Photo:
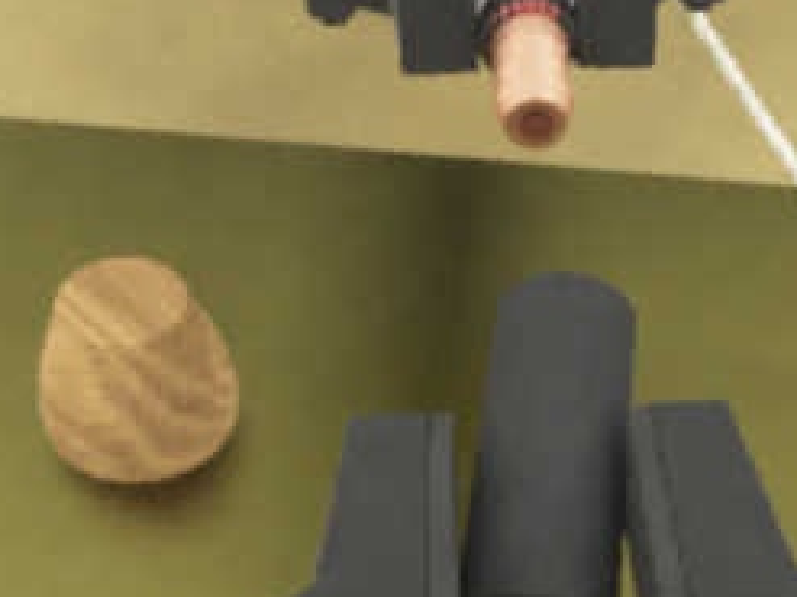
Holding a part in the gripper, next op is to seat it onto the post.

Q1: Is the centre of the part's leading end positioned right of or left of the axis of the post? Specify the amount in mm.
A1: right, 1.5 mm

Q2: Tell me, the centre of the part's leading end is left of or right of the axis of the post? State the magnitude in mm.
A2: right, 1.5 mm

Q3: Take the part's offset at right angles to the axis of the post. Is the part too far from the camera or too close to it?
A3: Too far from the camera, by 4.1 mm.

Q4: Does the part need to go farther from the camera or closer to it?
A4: Closer to the camera, by 4.1 mm.
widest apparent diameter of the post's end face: 63 px
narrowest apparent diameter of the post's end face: 50 px
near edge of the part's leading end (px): (561, 269)
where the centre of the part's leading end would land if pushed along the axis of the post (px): (549, 149)

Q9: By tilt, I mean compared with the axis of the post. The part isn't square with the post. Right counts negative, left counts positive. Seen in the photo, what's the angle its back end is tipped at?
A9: 8.3°

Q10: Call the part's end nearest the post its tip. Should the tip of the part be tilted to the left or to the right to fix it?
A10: The tip should be tilted to the left.
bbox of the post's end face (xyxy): [504, 99, 567, 149]
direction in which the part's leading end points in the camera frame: [0.10, -0.81, 0.58]
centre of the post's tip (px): (535, 125)
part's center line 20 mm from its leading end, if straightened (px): (579, 458)
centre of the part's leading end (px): (566, 319)
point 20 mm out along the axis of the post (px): (545, 236)
